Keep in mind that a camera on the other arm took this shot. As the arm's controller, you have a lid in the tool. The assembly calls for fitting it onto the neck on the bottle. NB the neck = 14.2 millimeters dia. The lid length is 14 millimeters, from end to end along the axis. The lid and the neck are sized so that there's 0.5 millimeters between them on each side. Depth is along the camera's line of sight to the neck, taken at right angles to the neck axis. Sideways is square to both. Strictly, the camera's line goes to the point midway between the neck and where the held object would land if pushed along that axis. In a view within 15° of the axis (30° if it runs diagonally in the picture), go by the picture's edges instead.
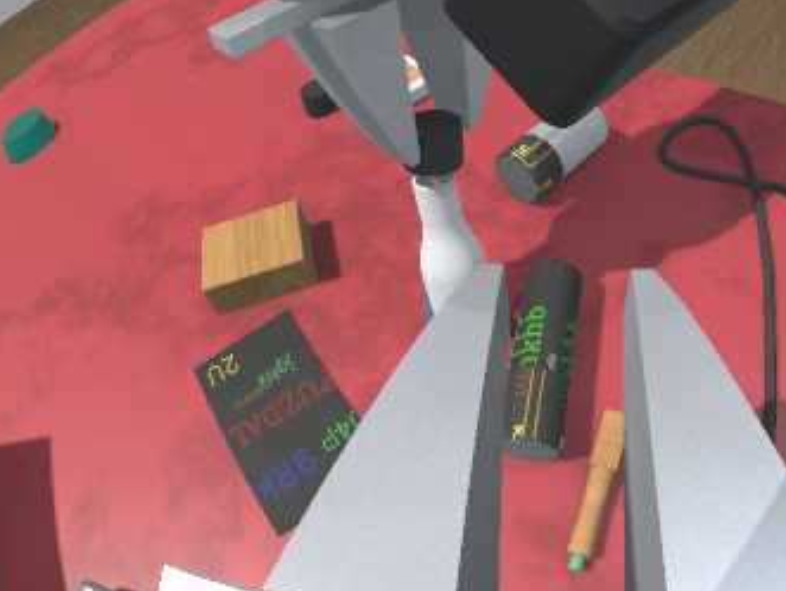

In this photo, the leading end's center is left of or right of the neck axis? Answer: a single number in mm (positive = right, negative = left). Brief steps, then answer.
Leading end at (434, 161), neck at (432, 177)
Gap along the axis ≈ 7.0 mm
Pushed straight on, it lands at (438, 180)
Its miss has a component of 4.6 px right
Scale that way ≈ 3.03 px/mm
Offset = 4.6 / 3.03 = 1.5 mm
Final answer: 1.5
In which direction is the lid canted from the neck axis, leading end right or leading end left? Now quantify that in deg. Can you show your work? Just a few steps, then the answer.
Leading end at (434, 161)
10 mm back along its center line: (431, 133)
If it were straight, that would be at (428, 133)
The difference has a component of 3.2 px right
At about 3.18 px/mm, that's 3.2 / 3.18 = 1.0 mm
Its rear end leans asin(1.0 / 10) = 6° that way, so its leading end points left
Final answer: 6° left
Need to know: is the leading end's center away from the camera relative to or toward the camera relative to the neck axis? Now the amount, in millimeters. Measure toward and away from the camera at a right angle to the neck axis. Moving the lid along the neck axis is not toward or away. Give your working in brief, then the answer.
Leading end at (434, 161), neck at (432, 177)
Gap along the axis ≈ 7.0 mm
Pushed straight on, it lands at (438, 180)
Its miss has a component of 4.0 px toward the camera
Scale that way ≈ 1.5 px/mm
Offset = 4.0 / 1.5 = 2.7 mm
Final answer: 2.7 mm toward
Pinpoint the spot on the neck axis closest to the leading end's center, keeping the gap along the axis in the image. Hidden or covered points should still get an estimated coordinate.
(428, 158)
